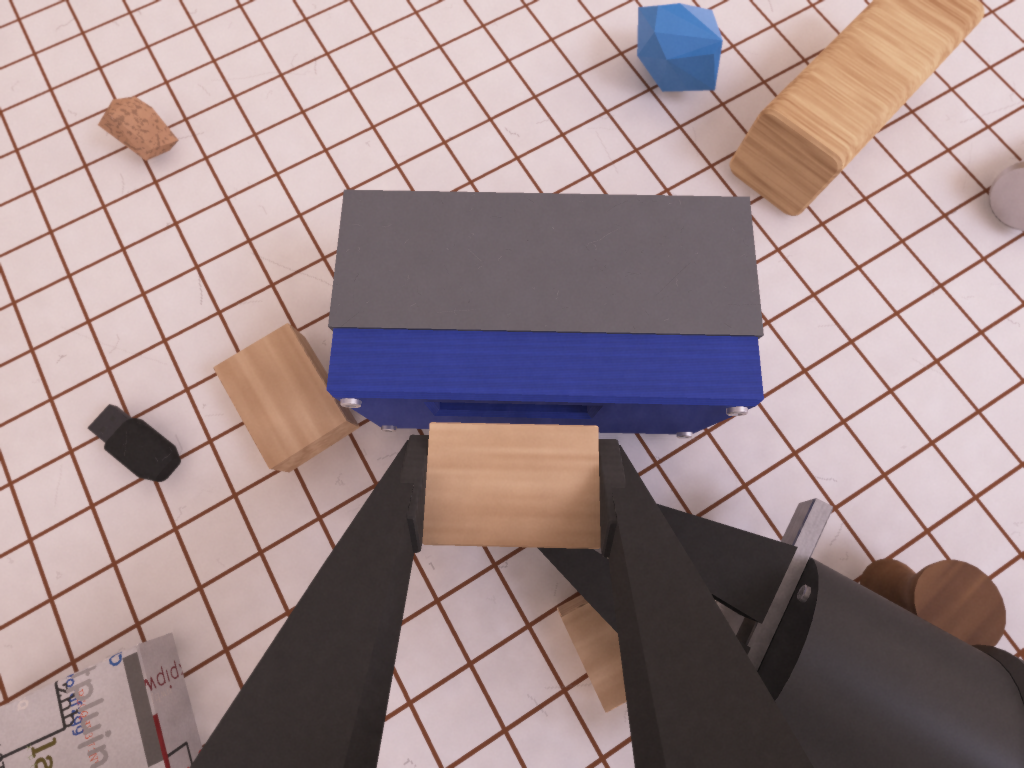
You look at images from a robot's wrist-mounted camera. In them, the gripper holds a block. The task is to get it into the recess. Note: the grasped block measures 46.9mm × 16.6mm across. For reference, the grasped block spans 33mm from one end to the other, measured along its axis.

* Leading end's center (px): (513, 428)
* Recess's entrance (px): (513, 411)
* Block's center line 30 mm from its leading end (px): (511, 534)
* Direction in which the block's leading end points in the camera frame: [0.02, -0.97, 0.25]
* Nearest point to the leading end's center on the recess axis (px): (512, 432)
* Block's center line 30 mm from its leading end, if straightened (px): (511, 534)
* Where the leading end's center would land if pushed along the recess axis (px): (514, 405)

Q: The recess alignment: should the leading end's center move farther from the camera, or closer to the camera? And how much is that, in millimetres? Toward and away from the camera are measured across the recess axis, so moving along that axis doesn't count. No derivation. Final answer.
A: Farther, 8.1 mm

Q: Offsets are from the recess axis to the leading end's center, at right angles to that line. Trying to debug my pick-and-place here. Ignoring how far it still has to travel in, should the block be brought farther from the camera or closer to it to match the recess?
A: Farther

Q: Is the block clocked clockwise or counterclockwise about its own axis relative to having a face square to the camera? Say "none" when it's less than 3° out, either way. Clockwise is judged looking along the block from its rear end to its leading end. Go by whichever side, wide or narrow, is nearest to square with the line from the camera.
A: none

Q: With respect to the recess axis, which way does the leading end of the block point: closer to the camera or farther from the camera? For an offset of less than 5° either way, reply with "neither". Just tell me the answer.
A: neither

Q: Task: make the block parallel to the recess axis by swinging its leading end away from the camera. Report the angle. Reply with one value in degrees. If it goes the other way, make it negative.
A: 0
